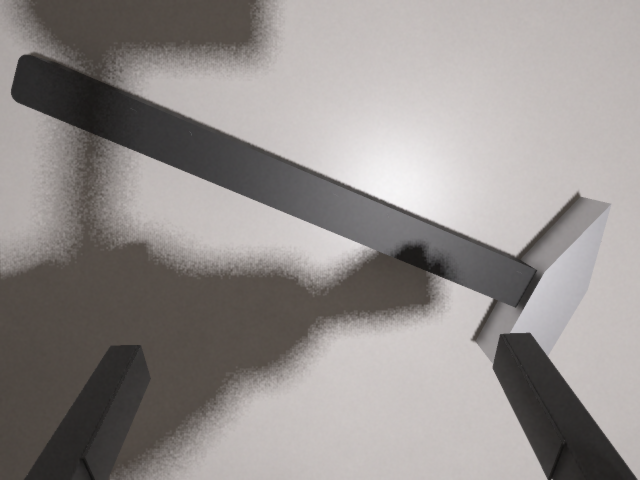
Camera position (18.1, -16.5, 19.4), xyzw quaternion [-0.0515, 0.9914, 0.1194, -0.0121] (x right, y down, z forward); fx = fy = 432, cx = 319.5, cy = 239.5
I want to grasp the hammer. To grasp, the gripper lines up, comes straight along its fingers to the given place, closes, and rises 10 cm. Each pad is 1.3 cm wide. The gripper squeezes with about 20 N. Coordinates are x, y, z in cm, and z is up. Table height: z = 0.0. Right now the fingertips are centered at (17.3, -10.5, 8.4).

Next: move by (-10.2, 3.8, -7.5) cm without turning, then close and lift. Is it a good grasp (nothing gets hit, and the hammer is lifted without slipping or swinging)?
No

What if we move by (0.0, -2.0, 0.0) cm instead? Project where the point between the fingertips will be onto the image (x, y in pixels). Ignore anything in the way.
(329, 291)

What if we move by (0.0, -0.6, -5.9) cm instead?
(320, 270)
